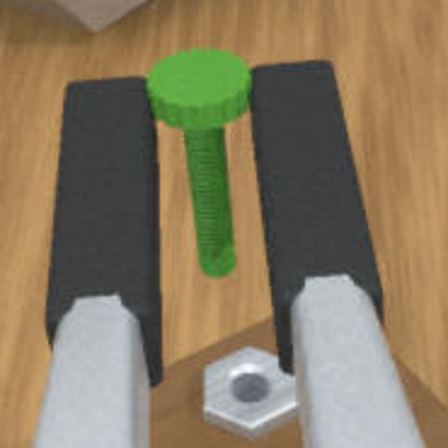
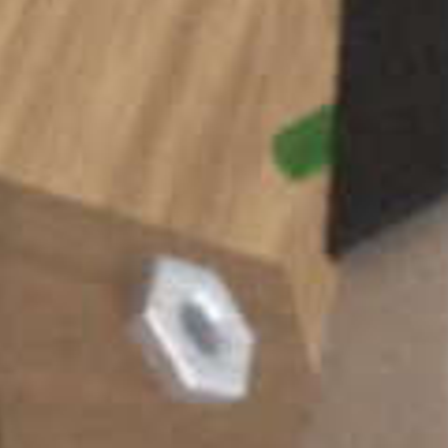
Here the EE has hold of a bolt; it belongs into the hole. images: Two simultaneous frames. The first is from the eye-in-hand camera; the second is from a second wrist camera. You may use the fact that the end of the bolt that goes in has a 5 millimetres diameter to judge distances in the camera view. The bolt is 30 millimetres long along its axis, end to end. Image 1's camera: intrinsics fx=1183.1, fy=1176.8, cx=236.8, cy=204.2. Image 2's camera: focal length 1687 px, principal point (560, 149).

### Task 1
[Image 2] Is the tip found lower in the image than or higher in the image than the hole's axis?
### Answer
higher
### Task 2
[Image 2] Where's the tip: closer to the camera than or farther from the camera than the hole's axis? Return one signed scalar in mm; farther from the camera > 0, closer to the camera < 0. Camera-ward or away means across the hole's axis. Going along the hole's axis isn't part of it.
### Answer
8
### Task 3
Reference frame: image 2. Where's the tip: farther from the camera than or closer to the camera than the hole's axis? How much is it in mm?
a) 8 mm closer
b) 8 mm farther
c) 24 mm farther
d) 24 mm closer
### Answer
b
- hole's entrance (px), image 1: (249, 383)
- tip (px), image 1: (218, 265)
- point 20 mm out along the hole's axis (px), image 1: (241, 272)
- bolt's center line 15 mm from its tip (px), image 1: (208, 177)
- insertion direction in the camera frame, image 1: [0.06, 0.76, 0.65]
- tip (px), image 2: (286, 159)
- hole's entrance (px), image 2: (204, 324)
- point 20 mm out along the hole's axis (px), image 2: (395, 221)
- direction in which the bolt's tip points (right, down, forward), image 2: [-0.83, 0.45, 0.32]
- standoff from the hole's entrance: 10 mm
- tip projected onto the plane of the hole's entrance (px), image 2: (196, 210)
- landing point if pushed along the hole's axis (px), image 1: (223, 319)
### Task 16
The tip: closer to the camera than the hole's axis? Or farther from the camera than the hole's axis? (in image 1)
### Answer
farther
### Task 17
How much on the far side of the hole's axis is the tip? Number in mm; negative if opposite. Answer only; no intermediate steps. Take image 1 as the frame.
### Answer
12
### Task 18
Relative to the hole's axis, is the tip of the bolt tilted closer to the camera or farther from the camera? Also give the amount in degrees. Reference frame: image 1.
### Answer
0.0 degrees
